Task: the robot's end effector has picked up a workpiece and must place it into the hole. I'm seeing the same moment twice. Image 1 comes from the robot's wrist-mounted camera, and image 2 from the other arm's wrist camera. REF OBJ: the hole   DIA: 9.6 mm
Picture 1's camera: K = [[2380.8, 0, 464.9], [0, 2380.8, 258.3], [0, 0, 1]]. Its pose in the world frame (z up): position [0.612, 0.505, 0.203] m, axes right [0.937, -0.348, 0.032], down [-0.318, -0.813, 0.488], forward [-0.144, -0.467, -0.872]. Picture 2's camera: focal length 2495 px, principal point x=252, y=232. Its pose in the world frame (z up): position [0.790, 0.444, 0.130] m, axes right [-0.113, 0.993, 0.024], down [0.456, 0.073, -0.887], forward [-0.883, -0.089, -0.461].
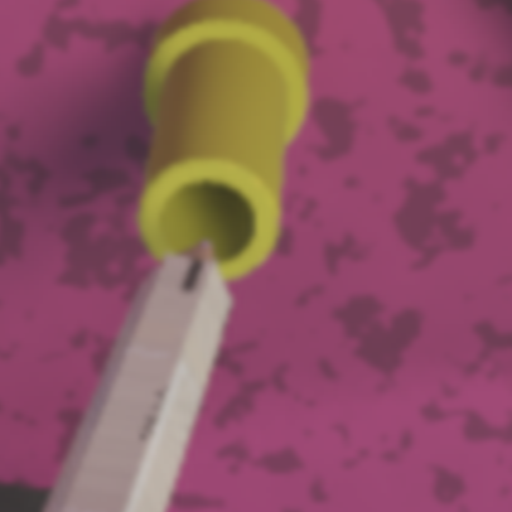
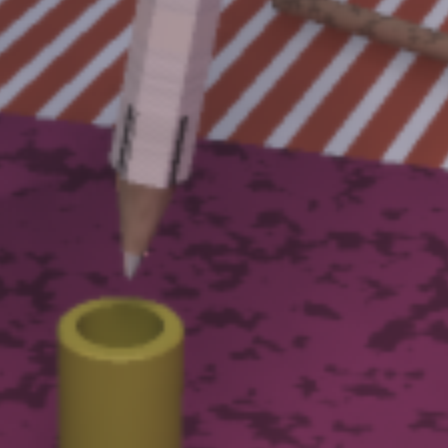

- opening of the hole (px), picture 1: x=208, y=222
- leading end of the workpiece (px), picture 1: x=204, y=245
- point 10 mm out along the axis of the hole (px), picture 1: x=201, y=272
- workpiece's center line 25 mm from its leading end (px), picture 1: x=166, y=346
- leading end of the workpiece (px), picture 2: x=129, y=275
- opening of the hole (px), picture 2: x=120, y=325
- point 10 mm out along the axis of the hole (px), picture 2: x=120, y=244
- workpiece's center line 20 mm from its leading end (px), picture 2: x=159, y=109
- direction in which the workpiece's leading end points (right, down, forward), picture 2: [-0.18, 0.87, 0.46]
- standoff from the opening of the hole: 7 mm
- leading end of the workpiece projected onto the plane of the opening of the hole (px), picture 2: x=129, y=328
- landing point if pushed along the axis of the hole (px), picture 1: x=208, y=212

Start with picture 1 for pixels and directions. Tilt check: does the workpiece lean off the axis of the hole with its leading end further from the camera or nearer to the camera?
further

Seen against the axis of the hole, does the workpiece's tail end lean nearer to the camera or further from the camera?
nearer

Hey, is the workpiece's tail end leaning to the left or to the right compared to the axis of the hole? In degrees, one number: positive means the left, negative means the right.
4.8

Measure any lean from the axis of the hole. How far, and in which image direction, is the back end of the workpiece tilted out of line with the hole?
4.8° to the left

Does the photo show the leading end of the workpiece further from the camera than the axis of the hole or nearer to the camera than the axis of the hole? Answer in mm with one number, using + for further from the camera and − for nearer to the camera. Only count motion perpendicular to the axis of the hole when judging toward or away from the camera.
-1

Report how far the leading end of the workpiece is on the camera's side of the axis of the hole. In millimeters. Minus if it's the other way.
1
